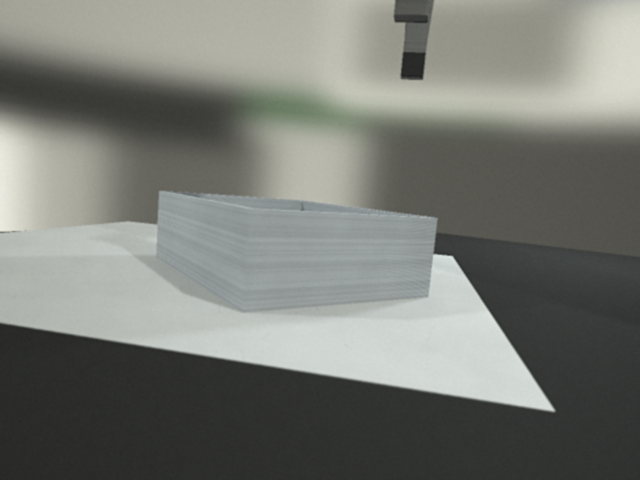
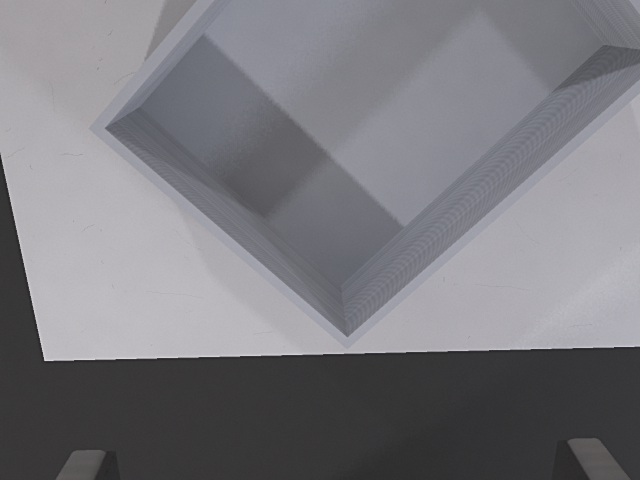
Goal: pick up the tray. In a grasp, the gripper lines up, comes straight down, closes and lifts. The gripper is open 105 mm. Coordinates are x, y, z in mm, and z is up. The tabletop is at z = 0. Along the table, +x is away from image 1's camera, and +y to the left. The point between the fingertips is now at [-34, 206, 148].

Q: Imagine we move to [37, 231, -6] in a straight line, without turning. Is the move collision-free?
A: No
